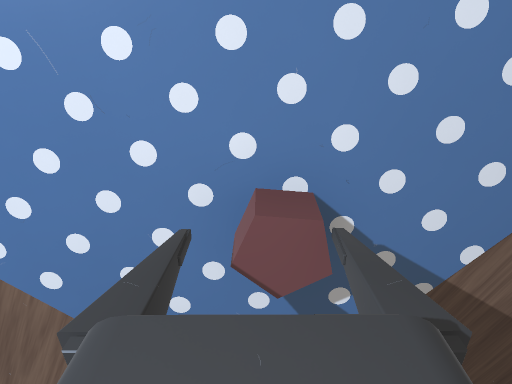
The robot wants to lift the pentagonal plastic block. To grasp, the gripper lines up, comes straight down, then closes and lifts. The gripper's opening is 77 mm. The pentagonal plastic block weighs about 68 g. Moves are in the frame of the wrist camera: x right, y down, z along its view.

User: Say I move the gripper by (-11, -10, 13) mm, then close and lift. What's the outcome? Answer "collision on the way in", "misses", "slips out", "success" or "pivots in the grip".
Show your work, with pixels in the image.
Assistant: Open fingertips: (176, 214) and (307, 212)
Their height above the table: 14 mm
Way in: a finger hits the pentagonal plastic block at (315, 226).
Answer: collision on the way in
